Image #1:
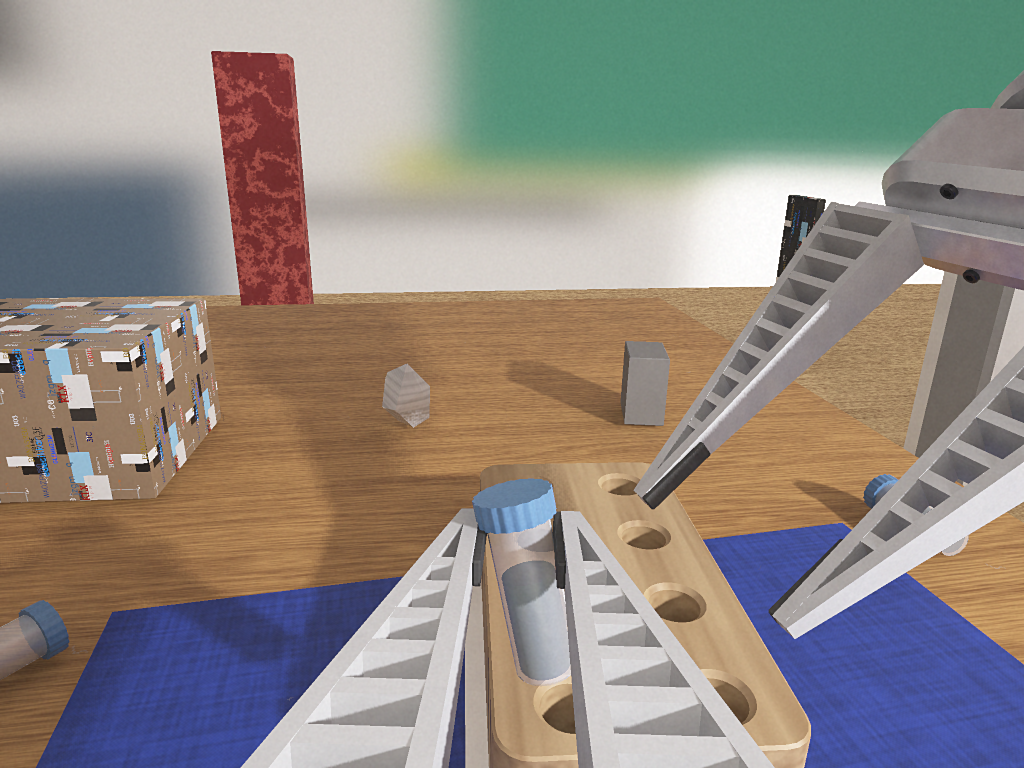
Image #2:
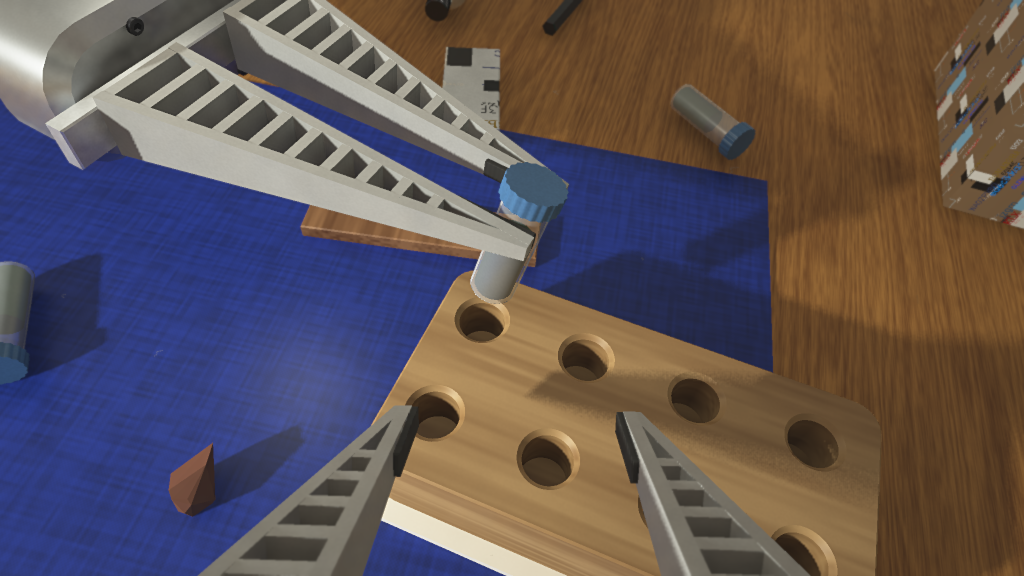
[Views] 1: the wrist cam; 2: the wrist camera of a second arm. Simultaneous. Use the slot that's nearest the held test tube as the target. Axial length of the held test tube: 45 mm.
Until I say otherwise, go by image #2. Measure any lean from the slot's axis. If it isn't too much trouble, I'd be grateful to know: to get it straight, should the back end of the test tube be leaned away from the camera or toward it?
Toward
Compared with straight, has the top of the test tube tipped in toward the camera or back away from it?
It has tipped 7 degrees back away from the camera.
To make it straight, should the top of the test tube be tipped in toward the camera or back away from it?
It should be tipped 7 degrees in toward the camera.
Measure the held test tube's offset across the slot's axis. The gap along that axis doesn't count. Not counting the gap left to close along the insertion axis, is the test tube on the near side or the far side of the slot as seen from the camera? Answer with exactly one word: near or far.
far
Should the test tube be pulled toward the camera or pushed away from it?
pulled
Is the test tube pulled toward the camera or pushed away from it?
pushed
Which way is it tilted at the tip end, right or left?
left
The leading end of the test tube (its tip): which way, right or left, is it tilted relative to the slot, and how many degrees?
Left, 14°
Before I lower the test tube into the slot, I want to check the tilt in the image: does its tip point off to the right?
No
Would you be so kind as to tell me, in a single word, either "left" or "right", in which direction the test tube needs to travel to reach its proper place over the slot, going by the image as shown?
left
